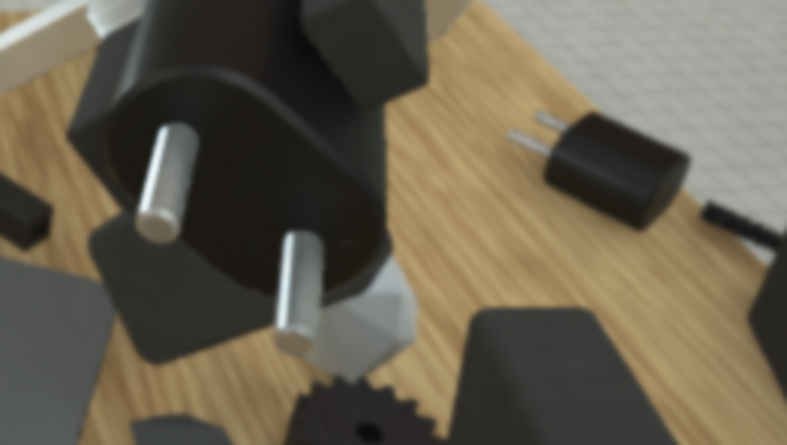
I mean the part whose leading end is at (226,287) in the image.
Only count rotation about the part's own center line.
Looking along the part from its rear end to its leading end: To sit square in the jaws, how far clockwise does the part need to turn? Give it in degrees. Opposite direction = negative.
-14

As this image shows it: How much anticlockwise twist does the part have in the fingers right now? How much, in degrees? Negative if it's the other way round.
14

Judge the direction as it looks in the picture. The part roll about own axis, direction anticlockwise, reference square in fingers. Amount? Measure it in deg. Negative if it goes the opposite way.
14
